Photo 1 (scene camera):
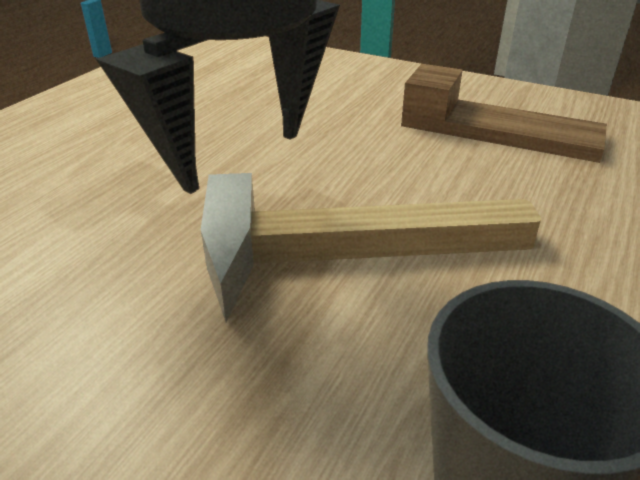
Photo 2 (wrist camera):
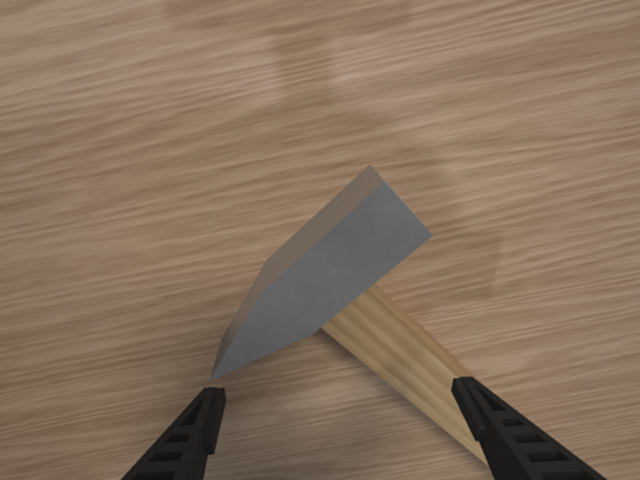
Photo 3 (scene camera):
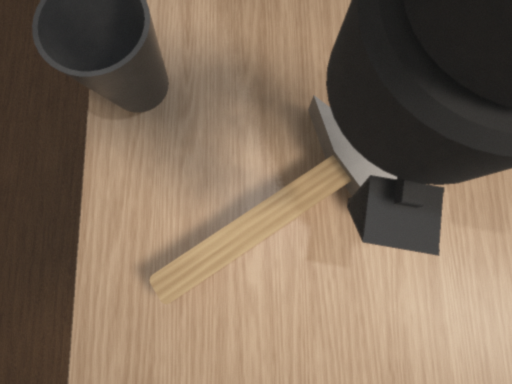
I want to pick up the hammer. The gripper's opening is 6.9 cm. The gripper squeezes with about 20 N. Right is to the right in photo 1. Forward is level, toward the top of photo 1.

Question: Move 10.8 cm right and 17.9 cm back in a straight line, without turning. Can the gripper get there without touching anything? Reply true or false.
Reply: false
